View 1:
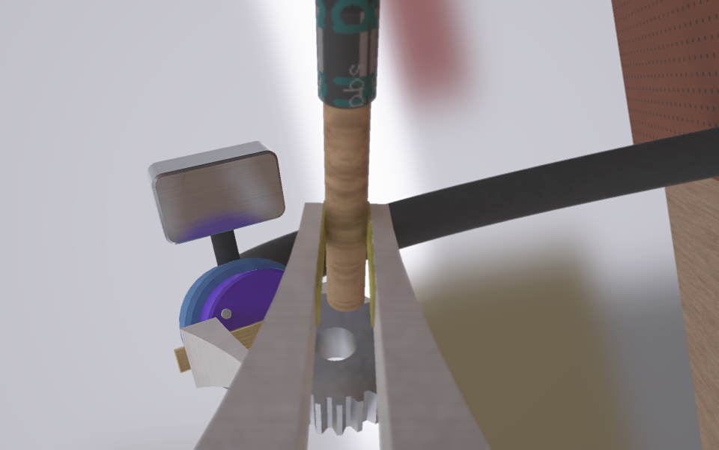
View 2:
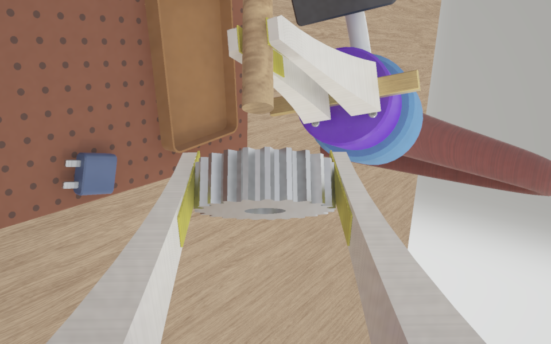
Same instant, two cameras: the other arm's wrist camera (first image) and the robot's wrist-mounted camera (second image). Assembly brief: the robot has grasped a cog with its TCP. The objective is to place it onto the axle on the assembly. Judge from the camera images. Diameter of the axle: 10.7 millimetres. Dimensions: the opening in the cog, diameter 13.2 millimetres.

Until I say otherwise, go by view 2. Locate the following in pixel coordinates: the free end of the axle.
(257, 108)

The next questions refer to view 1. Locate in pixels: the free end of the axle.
(345, 297)

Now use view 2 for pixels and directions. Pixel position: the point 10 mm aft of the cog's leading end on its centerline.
(265, 196)

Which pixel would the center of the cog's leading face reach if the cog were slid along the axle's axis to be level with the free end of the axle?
(264, 105)

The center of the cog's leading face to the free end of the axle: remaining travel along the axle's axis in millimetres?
20.9 mm

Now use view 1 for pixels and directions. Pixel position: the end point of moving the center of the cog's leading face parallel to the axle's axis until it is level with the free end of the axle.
(334, 294)

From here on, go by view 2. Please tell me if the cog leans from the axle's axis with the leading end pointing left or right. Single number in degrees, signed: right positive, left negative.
0

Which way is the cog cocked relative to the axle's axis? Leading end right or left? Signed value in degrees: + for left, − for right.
0

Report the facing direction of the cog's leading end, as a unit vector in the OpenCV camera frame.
[-0.01, -0.97, 0.23]

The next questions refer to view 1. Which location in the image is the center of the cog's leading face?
(335, 343)

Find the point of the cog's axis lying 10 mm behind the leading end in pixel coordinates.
(335, 364)

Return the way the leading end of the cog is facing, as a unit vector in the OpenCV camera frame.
[0.02, -0.79, -0.61]

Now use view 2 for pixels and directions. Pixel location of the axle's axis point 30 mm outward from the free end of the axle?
(258, 195)

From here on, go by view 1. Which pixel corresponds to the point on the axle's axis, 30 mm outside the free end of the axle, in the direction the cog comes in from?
(345, 365)

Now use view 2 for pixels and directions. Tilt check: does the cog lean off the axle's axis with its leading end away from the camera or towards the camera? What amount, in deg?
0°

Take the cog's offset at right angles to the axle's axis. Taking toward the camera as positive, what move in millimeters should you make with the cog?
-2.5 mm

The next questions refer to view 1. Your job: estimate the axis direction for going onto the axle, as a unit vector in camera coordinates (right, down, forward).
[0.02, -0.79, -0.61]

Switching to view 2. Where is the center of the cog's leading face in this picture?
(264, 166)

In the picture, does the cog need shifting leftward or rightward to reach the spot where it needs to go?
It needs shifting leftward.

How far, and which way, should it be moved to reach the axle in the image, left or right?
2.2 mm left

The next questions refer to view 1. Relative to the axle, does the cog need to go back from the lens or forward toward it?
Forward toward the lens, 1.3 mm.
